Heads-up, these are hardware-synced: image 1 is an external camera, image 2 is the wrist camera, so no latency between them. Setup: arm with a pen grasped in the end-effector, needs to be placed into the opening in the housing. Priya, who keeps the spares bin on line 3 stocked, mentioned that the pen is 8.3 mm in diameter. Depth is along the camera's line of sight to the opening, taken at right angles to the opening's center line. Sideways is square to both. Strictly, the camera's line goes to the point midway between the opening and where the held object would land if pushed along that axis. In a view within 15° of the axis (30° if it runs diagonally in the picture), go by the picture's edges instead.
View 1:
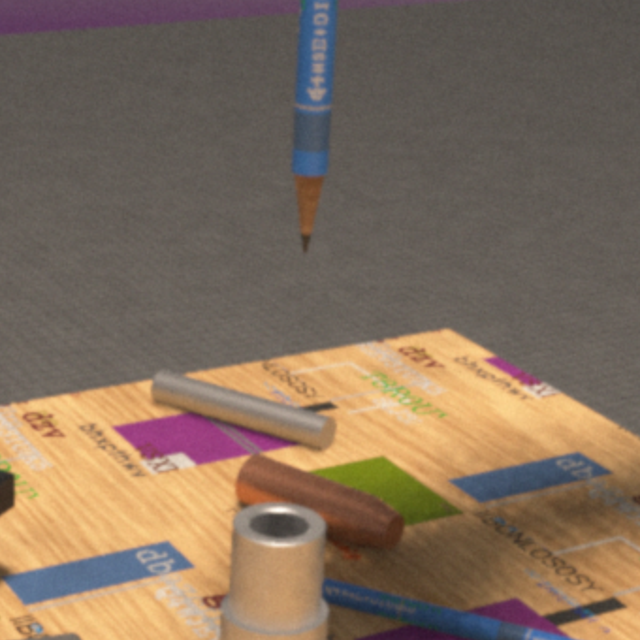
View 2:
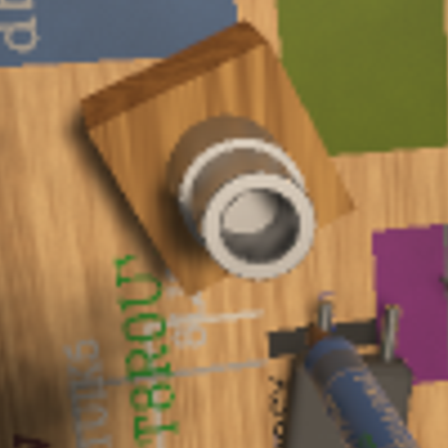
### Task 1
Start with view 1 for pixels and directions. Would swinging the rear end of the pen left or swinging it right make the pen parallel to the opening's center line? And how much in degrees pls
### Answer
0°

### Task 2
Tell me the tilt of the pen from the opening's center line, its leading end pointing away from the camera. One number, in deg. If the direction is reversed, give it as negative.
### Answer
0

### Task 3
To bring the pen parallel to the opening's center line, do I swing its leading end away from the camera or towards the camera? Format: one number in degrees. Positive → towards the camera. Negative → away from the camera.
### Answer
0

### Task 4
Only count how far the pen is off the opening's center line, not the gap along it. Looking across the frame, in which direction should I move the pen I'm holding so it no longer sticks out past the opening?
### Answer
To the left.

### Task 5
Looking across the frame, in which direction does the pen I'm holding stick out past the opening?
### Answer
To the right.
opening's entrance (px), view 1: (279,522)
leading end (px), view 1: (305,252)
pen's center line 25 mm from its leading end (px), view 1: (310,147)
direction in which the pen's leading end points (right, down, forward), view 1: [-0.03, 0.90, 0.44]
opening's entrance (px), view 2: (260,226)
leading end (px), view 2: (309,324)
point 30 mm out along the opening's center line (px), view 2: (283,265)
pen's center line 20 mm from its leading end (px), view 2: (332,363)
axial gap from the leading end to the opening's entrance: 71.0 mm
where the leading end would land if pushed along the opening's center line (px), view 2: (249,220)
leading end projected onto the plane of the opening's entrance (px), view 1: (289,523)
